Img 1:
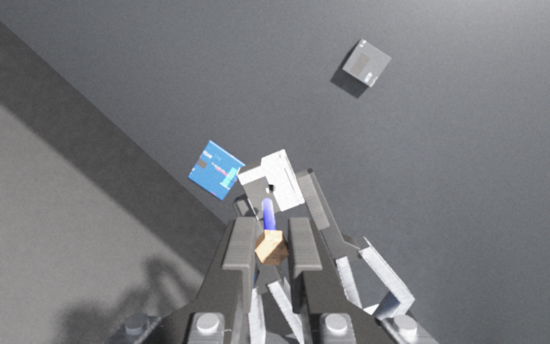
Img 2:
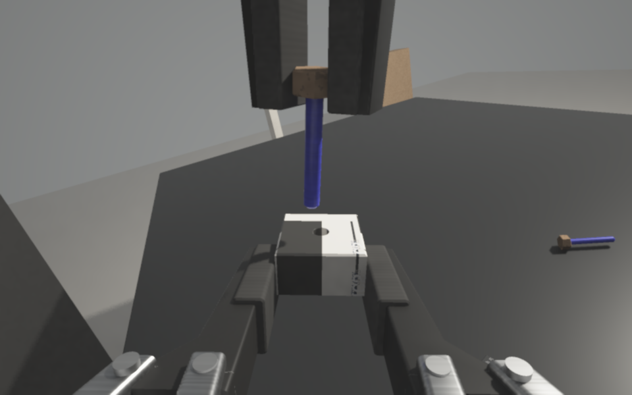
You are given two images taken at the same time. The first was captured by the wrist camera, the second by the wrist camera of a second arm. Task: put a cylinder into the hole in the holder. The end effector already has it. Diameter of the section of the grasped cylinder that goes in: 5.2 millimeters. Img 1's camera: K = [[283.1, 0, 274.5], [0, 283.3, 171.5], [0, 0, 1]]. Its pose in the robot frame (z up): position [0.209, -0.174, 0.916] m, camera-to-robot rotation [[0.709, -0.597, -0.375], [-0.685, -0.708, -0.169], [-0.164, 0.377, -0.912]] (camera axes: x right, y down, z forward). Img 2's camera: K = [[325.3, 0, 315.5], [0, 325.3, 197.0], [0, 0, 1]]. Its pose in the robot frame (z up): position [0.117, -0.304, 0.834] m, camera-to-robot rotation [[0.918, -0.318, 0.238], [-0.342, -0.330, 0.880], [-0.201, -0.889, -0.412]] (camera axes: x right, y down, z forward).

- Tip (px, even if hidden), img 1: [266, 202]
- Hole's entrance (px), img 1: [270, 188]
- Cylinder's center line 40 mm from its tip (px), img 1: [271, 247]
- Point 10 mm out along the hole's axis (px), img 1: [270, 195]
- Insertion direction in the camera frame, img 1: [-0.01, -0.27, 0.96]
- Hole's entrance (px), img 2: [320, 231]
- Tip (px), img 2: [311, 206]
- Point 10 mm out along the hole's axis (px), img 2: [321, 206]
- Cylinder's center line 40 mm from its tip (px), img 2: [315, 82]
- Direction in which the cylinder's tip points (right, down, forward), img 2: [-0.03, 0.88, 0.48]
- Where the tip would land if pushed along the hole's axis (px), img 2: [311, 234]
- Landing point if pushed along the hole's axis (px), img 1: [267, 194]
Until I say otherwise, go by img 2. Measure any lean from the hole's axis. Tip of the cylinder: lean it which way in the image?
Right
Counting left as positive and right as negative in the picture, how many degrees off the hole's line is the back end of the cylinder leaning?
-2°
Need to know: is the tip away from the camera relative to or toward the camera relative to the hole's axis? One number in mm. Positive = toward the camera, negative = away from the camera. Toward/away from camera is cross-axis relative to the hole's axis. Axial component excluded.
2.5
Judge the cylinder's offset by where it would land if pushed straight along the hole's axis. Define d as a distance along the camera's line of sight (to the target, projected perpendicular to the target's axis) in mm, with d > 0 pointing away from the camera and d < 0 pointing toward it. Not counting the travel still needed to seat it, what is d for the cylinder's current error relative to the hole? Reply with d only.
-2.5
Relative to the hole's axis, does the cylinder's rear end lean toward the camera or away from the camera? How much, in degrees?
Toward, 6°
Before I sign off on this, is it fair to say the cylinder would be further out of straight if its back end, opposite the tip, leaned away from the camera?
No
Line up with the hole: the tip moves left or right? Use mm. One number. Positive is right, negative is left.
3.3
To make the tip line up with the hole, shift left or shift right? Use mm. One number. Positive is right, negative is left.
3.3
